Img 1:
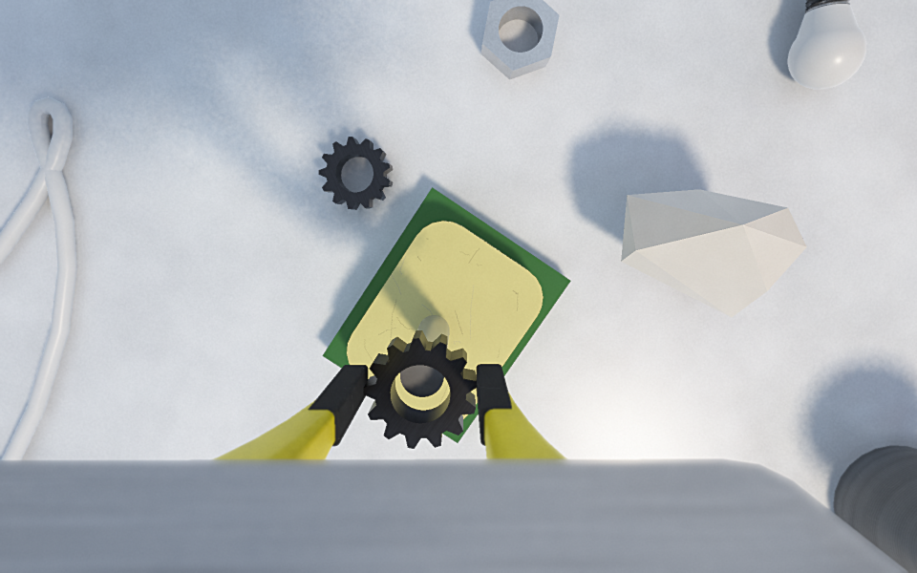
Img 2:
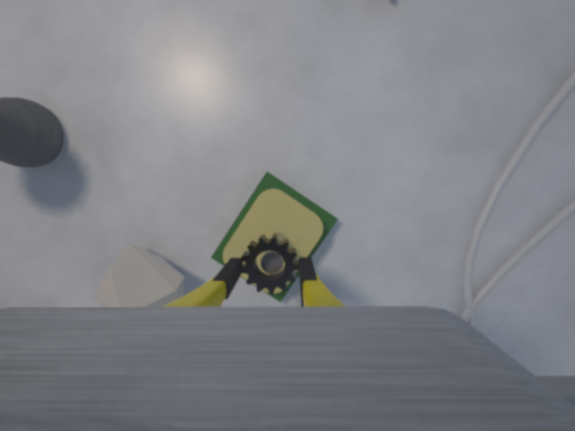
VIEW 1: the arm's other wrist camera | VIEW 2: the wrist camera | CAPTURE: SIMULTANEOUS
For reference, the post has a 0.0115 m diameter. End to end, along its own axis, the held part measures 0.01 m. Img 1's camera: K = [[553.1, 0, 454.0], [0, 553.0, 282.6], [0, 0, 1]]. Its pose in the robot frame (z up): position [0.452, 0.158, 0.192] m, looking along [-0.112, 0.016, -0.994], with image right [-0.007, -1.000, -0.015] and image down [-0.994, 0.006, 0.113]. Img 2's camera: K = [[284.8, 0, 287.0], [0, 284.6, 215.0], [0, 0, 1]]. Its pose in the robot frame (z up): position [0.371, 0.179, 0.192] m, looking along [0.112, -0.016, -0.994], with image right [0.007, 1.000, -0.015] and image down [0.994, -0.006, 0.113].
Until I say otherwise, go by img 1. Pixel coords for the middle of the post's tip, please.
(422, 375)
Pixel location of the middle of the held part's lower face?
(423, 382)
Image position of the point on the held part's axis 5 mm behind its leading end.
(421, 388)
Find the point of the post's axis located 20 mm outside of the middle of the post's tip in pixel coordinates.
(415, 400)
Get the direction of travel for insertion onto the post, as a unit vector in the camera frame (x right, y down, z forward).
[0.02, -0.11, 0.99]
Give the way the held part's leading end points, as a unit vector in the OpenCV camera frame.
[0.02, -0.11, 0.99]
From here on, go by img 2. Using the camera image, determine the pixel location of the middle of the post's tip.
(271, 263)
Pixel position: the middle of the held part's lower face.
(270, 260)
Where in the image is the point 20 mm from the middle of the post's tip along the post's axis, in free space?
(268, 275)
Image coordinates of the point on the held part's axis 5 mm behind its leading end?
(270, 263)
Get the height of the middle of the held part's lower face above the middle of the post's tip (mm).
1.0 mm
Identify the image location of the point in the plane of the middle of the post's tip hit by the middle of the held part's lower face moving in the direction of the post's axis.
(271, 260)
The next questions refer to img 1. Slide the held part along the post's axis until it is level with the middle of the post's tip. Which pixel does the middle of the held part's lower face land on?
(423, 381)
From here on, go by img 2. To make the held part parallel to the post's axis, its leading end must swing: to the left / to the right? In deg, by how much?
0°
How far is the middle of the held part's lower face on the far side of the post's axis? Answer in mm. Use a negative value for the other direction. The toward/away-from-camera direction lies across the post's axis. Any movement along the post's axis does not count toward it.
-1.5
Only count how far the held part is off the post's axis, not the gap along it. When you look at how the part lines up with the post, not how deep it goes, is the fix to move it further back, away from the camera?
Yes
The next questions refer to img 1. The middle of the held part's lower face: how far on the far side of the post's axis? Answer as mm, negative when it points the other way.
+1.5
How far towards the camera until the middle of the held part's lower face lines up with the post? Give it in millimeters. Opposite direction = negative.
+1.5
